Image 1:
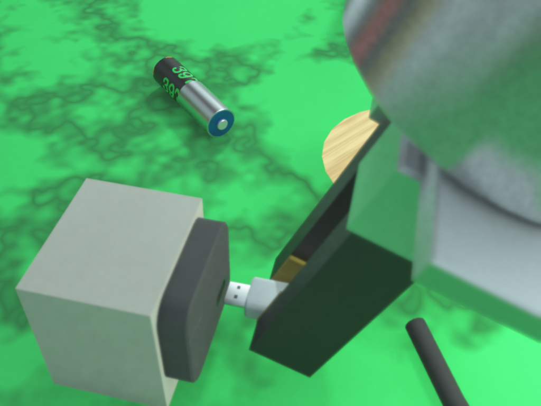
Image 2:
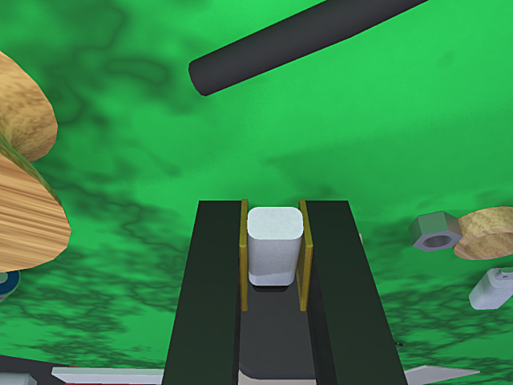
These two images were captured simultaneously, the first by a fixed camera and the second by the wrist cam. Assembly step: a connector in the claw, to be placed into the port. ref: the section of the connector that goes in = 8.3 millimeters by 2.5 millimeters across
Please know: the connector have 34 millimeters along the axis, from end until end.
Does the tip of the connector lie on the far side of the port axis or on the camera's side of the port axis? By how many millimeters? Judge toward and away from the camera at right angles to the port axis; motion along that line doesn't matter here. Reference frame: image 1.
far side, 0.1 mm
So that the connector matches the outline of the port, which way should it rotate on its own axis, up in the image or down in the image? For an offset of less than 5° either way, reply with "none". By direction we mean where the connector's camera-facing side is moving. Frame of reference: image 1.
none
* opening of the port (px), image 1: [221, 291]
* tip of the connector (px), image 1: [226, 292]
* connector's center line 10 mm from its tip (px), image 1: [258, 298]
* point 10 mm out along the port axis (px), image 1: [252, 297]
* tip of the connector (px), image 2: [270, 281]
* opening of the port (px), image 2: [270, 284]
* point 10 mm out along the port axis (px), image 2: [271, 270]
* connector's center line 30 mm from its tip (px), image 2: [274, 232]
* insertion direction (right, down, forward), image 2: [0.00, 0.55, 0.84]
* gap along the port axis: 1.8 mm
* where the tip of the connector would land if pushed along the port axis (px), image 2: [270, 284]
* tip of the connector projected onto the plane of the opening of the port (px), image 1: [221, 291]
